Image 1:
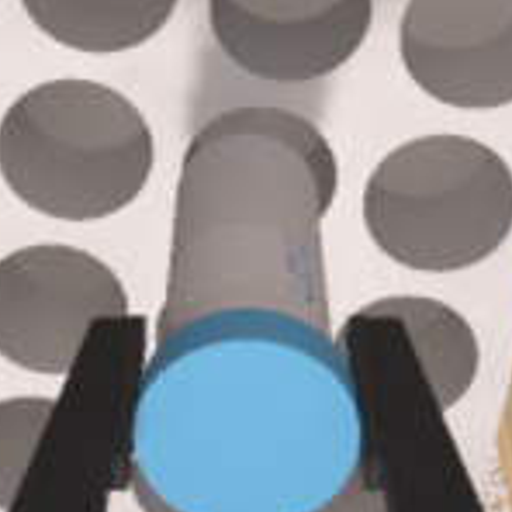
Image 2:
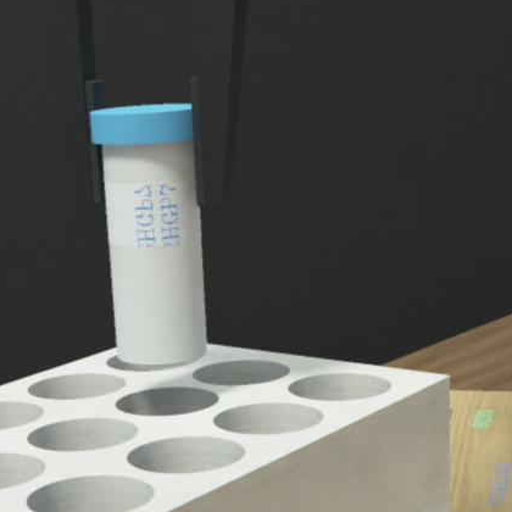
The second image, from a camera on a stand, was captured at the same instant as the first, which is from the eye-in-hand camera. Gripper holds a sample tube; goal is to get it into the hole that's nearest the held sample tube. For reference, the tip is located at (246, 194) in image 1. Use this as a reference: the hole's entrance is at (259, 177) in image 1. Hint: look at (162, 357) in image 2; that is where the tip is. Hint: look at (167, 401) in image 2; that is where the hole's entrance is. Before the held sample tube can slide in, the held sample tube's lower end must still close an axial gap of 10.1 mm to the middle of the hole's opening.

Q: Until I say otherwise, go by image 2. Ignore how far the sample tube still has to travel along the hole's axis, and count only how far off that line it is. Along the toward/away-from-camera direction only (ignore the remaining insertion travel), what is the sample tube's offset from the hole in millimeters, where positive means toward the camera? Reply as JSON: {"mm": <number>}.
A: {"mm": -3.1}
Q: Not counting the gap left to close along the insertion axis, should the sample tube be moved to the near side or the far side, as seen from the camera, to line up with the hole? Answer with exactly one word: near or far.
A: near
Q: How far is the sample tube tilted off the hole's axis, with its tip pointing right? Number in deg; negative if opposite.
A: 0
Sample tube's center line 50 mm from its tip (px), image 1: (246, 394)
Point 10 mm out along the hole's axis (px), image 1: (259, 208)
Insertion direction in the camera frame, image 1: [0.00, -0.33, 0.94]
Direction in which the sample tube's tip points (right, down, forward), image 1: [0.00, -0.33, 0.94]
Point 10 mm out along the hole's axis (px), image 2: (164, 360)
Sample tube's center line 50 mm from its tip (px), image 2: (149, 144)
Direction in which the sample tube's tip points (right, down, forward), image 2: [0.06, 0.95, 0.30]
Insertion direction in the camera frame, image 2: [0.06, 0.95, 0.30]
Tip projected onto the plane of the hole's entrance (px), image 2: (165, 397)
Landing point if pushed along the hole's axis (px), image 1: (246, 164)
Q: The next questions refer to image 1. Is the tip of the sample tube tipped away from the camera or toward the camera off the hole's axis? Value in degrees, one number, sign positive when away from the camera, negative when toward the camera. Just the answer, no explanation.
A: 0
